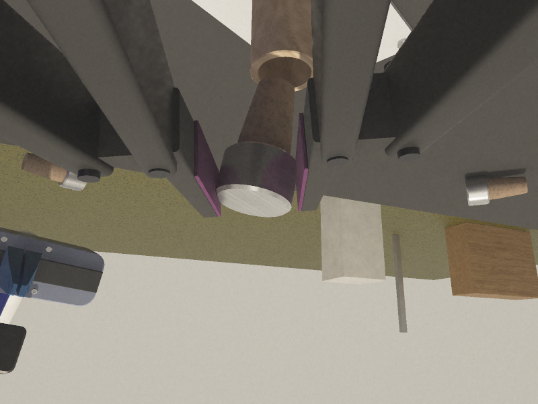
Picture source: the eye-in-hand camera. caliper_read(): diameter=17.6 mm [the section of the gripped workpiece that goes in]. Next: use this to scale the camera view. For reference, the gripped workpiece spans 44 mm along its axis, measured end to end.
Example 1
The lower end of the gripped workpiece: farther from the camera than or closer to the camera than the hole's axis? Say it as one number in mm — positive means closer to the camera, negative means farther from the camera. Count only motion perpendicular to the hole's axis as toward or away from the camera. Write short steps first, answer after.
Leading end at (276, 89), hole at (284, 73)
Gap along the axis ≈ 2.4 mm
Pushed straight in, it lands at (276, 83)
Its miss has a component of 9.8 px farther from the camera
Scale that way ≈ 1.69 px/mm
Offset = 9.8 / 1.69 = 5.8 mm
Answer: -5.8

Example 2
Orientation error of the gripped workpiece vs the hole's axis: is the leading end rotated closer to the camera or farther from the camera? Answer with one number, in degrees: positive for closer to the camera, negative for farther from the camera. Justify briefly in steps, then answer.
Leading end at (276, 89)
30 mm back along its center line: (260, 165)
If it were straight, that would be at (275, 169)
The difference has a component of 2.1 px closer to the camera
At about 1.17 px/mm, that's 2.1 / 1.17 = 1.8 mm
Its tail end leans asin(1.8 / 30) = 3° that way, so its leading end points farther from the camera
Answer: -3

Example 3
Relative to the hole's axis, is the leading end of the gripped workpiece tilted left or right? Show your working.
Leading end at (276, 89)
30 mm back along its center line: (260, 165)
If it were straight, that would be at (275, 169)
The difference has a component of 15.1 px left
At about 3.06 px/mm, that's 15.1 / 3.06 = 4.9 mm
Its tail end leans asin(4.9 / 30) = 9° that way, so its leading end points right
Answer: Right

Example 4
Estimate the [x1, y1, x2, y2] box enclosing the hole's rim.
[257, 56, 311, 88]

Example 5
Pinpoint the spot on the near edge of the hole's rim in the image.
(285, 56)

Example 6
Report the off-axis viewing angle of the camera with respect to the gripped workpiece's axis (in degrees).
55°

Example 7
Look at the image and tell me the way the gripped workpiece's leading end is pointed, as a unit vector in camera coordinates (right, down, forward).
[0.18, -0.92, 0.35]

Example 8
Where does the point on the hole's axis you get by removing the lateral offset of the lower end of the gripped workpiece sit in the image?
(284, 79)
